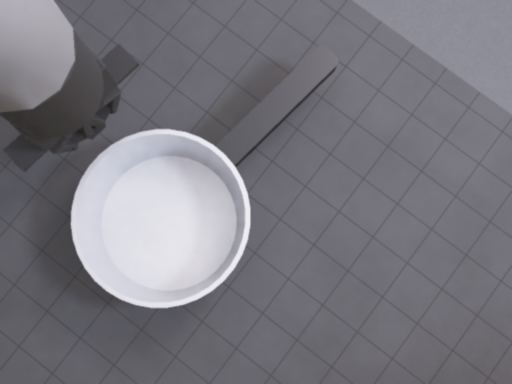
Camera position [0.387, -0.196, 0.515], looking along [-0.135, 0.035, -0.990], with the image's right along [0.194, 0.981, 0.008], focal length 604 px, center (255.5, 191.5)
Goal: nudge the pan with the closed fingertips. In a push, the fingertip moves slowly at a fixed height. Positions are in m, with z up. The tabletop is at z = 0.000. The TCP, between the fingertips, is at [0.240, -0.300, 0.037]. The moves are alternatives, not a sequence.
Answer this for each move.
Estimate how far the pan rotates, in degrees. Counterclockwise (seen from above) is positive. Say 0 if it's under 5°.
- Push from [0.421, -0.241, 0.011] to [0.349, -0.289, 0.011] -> -24
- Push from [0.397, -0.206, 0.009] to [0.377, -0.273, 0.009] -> -36
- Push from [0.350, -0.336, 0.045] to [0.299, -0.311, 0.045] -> -28
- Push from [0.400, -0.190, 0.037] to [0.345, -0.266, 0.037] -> -25
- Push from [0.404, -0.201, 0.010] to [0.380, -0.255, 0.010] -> -21
